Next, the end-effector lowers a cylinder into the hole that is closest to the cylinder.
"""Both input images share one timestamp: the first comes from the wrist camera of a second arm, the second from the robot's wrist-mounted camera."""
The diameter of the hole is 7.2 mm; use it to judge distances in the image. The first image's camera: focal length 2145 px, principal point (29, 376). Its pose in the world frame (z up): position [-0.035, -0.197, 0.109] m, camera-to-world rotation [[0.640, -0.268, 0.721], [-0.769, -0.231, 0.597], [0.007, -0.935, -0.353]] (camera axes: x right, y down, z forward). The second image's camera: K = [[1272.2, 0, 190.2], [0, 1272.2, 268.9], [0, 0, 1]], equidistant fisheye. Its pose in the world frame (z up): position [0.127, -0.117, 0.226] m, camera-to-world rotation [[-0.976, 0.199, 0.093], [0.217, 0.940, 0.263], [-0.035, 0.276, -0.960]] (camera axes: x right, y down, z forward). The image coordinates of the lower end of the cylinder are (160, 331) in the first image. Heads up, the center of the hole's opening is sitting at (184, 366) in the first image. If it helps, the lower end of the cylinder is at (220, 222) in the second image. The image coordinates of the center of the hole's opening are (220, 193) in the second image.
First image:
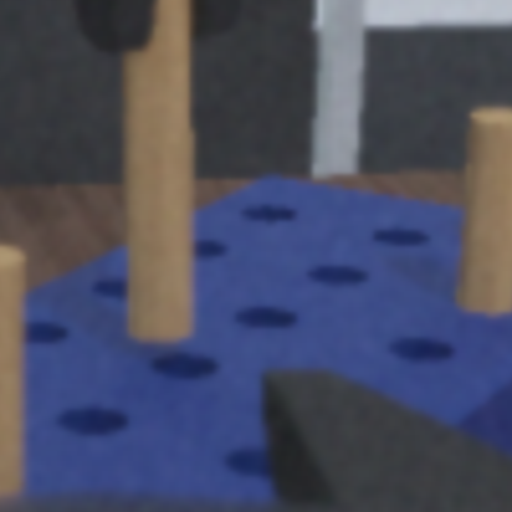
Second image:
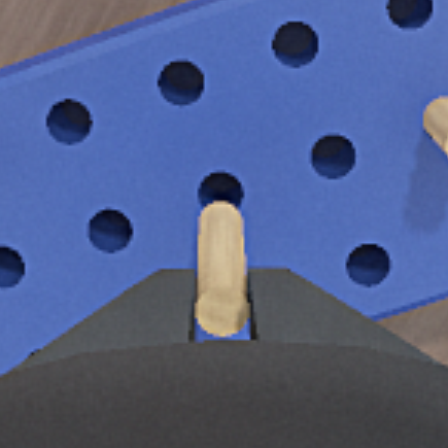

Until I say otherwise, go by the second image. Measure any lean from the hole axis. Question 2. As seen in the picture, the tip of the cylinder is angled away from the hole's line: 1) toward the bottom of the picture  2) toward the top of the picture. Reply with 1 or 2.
2
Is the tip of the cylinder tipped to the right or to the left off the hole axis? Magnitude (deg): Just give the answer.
left, 1°
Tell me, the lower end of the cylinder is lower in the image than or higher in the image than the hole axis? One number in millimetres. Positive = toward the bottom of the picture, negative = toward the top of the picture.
4.0
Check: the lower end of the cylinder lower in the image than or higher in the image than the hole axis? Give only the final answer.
lower
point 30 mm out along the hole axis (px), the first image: (194, 86)
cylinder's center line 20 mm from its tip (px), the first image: (157, 147)
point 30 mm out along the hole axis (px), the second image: (217, 242)
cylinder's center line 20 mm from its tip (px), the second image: (221, 262)
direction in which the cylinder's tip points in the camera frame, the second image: [0.02, -0.31, 0.95]
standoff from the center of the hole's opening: 2.7 mm
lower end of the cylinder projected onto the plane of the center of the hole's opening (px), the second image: (220, 218)
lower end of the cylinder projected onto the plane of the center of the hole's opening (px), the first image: (159, 355)
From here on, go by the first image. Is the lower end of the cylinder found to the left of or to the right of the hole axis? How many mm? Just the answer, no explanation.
left, 2.7 mm
